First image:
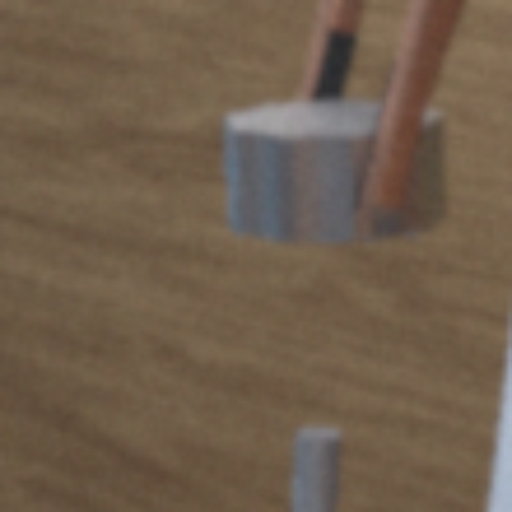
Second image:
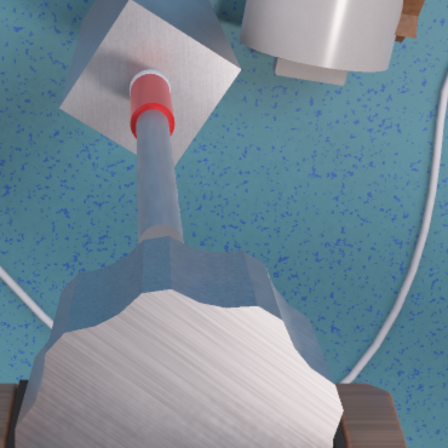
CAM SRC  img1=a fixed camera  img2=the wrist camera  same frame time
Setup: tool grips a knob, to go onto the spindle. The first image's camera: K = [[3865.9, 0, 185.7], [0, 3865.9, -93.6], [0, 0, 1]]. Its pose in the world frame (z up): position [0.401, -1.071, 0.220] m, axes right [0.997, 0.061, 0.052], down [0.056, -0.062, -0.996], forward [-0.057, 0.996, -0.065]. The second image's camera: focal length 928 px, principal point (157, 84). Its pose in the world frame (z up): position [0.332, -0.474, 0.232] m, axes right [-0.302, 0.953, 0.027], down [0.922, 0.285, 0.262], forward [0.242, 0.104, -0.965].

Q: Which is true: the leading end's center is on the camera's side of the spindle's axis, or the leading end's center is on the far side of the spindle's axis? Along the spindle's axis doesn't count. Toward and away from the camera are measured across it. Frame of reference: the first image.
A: far side
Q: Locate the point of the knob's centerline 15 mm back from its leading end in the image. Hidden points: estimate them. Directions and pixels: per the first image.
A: (333, 130)
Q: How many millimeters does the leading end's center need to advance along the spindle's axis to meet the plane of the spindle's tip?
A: 34 mm
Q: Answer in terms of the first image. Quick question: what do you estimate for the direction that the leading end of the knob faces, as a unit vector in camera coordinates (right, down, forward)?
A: [0.03, 0.99, 0.11]
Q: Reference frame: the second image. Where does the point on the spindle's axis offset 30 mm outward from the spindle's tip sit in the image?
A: (168, 344)
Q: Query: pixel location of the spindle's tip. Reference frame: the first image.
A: (319, 432)
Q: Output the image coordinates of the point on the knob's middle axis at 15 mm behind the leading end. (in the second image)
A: (180, 435)
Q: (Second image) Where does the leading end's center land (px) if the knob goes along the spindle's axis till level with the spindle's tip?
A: (166, 251)
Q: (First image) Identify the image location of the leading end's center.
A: (336, 222)
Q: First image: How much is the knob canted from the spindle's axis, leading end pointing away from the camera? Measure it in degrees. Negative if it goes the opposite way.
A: 2.9
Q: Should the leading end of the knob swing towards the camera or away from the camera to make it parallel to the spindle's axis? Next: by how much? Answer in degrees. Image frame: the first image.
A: towards, 2.9 deg
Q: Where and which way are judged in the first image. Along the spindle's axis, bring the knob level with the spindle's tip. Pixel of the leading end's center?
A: (324, 431)
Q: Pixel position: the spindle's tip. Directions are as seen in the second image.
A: (161, 245)
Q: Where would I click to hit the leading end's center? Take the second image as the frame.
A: (176, 371)
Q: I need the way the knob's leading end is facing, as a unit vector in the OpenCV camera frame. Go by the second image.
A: [0.00, -0.17, 0.99]
